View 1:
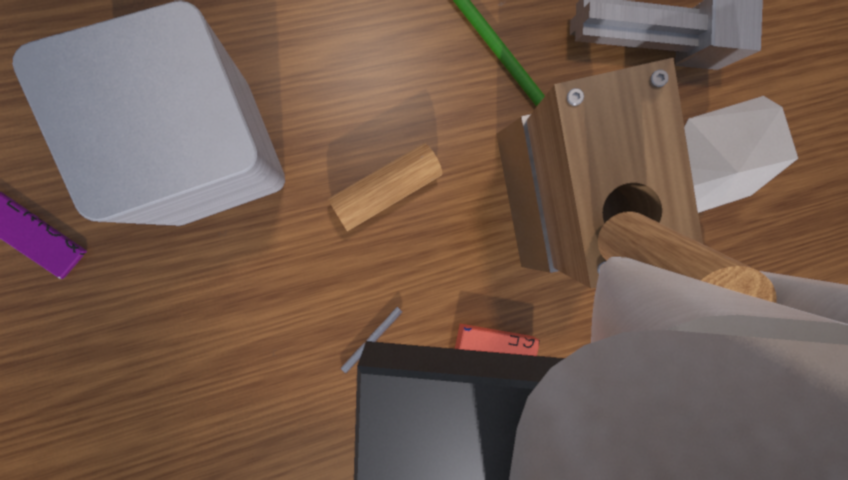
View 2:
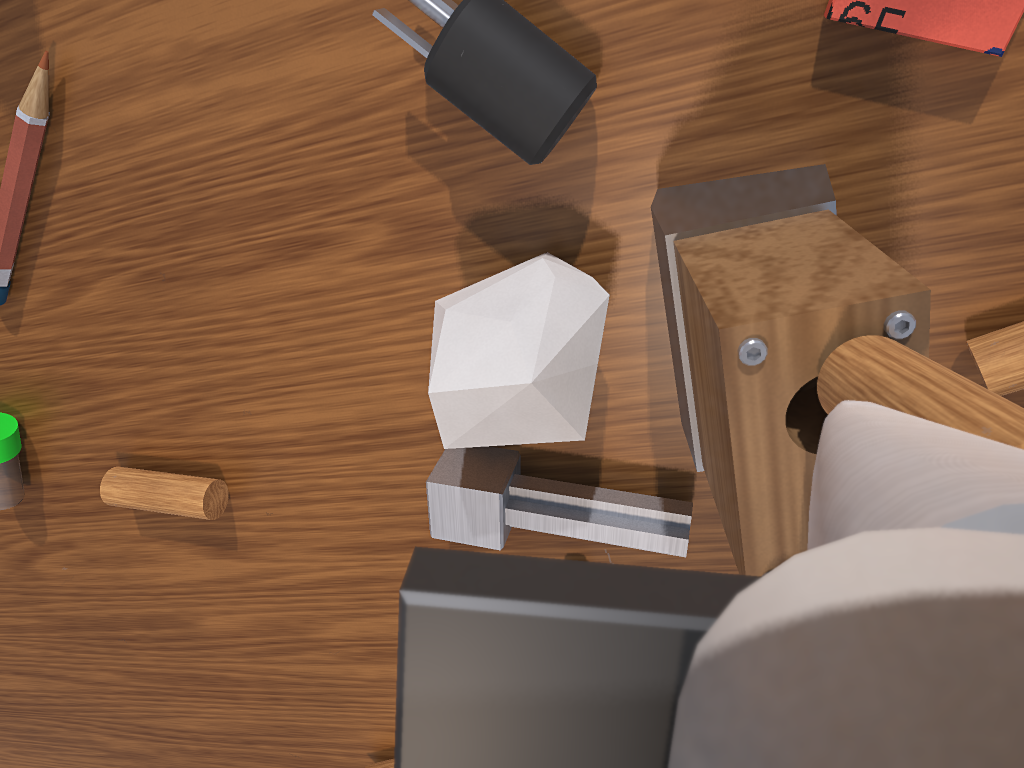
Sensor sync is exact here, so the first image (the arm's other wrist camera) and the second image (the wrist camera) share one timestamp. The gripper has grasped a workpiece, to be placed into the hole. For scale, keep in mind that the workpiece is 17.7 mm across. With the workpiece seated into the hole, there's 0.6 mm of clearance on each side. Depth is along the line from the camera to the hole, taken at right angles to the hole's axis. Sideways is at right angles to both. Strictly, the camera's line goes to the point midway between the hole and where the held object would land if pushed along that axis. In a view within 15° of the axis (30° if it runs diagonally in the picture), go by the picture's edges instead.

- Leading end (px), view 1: [626, 239]
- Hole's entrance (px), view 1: [632, 211]
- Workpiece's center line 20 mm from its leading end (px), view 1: [655, 258]
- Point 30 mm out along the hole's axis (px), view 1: [679, 211]
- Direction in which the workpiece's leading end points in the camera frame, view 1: [0.05, -0.28, 0.96]
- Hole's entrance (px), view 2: [835, 414]
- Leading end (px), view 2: [866, 382]
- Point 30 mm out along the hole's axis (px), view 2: [900, 508]
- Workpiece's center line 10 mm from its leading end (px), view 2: [889, 398]
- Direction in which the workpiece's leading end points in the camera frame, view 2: [0.05, -0.28, 0.96]
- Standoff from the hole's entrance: 3.6 mm
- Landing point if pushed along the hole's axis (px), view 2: [859, 373]
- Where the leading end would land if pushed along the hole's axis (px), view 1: [622, 238]
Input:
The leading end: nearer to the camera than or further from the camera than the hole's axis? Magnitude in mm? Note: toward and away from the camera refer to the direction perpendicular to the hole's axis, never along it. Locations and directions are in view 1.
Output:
2.3 mm nearer
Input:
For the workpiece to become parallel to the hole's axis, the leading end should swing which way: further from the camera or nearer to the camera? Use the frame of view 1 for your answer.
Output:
Further
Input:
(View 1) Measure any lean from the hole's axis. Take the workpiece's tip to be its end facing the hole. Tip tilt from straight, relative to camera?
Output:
1.9° toward the camera.
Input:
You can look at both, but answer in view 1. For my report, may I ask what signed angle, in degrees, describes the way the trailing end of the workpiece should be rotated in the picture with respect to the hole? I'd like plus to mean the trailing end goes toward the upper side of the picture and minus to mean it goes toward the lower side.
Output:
+11.5°
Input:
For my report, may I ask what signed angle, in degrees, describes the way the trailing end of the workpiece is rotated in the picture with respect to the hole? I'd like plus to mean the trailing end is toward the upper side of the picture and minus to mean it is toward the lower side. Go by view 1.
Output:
-11.5°
